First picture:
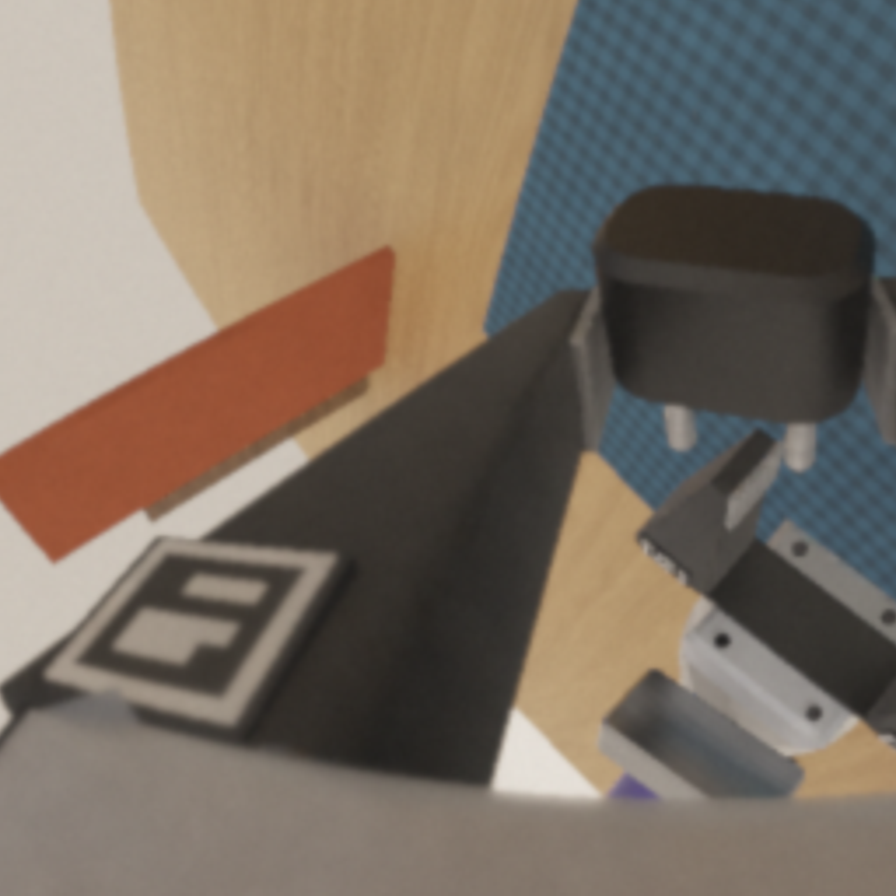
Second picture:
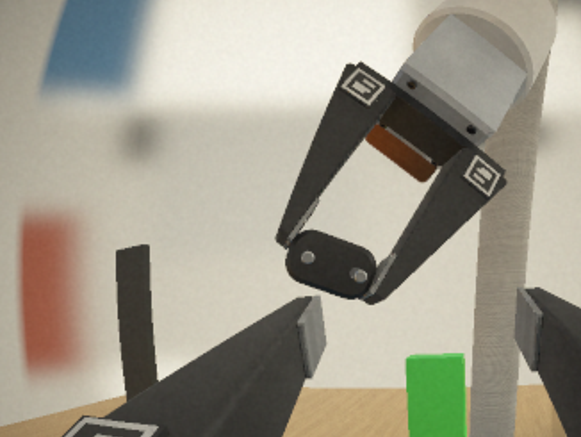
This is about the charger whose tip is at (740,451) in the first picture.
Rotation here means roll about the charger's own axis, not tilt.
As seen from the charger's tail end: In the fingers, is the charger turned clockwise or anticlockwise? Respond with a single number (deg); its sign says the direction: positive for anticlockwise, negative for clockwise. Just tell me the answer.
-15
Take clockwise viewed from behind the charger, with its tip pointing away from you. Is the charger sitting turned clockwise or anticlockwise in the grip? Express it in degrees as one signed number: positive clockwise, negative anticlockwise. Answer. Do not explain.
+15
